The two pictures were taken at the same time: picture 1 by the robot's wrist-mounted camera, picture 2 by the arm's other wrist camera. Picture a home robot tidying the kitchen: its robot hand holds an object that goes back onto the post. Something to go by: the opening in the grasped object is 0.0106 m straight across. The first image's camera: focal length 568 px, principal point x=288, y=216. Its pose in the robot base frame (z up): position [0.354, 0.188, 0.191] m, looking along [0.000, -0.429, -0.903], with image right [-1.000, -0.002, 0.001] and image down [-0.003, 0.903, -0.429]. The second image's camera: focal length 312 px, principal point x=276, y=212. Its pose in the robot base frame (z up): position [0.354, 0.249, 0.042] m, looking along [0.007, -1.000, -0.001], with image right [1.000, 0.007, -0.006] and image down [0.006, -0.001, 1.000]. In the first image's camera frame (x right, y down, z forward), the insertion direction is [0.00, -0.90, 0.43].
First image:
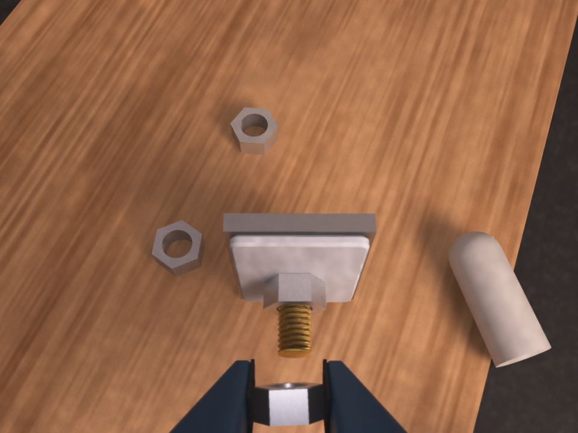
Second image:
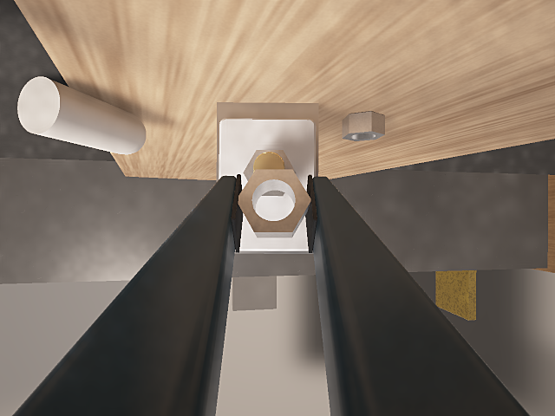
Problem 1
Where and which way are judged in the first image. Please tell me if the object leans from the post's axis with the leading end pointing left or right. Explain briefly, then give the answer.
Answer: Leading end at x=288, y=385
10 mm back along its center line: x=289, y=426
If it were straight, that would be at x=287, y=427
The difference has a component of 1.7 px right
At about 4.01 px/mm, that's 1.7 / 4.01 = 0.4 mm
Its rear end leans asin(0.4 / 10) = 2° that way, so its leading end points left
Answer: Left
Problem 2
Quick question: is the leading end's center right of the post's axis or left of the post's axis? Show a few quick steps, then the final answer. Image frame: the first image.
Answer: Leading end at x=288, y=385, post at x=294, y=355
Gap along the axis ≈ 10.3 mm
Pushed straight on, it lands at x=288, y=344
Its miss has a component of 6.6 px left
Scale that way ≈ 3.66 px/mm
Offset = 6.6 / 3.66 = 1.8 mm
Answer: Left
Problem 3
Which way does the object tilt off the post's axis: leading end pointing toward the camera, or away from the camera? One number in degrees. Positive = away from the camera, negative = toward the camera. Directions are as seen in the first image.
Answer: -14
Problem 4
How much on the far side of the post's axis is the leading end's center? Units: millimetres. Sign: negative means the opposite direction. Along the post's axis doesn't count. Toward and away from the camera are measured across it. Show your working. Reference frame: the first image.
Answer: Leading end at x=288, y=385, post at x=294, y=355
Gap along the axis ≈ 10.3 mm
Pushed straight on, it lands at x=288, y=344
Its miss has a component of 10.1 px toward the camera
Scale that way ≈ 0.79 px/mm
Offset = 10.1 / 0.79 = 12.8 mm
Answer: -12.8
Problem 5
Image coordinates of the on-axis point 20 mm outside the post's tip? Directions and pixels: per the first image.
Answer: x=294, y=430
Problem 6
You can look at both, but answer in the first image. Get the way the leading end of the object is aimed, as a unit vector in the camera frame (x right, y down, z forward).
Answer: [-0.04, -0.98, 0.20]
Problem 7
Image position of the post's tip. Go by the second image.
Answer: x=269, y=167
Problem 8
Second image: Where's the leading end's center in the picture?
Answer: x=275, y=208
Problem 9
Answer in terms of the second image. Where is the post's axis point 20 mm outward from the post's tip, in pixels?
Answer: x=267, y=155
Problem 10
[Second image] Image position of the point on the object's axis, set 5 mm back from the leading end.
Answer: x=274, y=203
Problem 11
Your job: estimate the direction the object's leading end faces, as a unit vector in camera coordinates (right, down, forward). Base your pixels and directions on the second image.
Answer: [0.03, 0.24, 0.97]
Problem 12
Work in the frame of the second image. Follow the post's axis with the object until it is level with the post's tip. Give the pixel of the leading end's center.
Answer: x=274, y=209
